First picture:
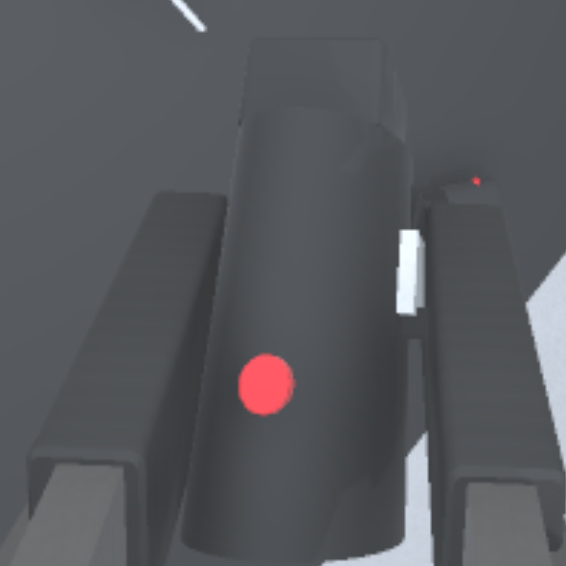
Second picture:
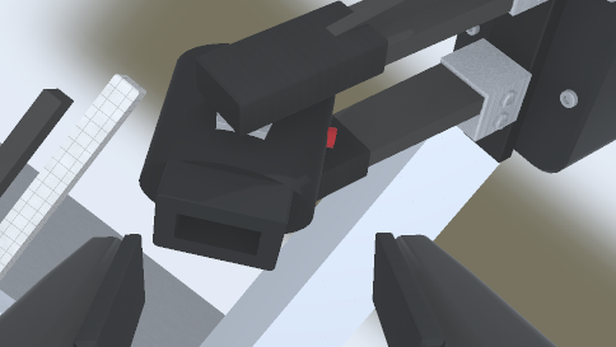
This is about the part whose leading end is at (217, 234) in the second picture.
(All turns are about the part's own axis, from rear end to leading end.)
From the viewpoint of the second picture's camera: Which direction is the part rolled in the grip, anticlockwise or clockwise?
Clockwise
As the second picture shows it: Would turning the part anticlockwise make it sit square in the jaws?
Yes
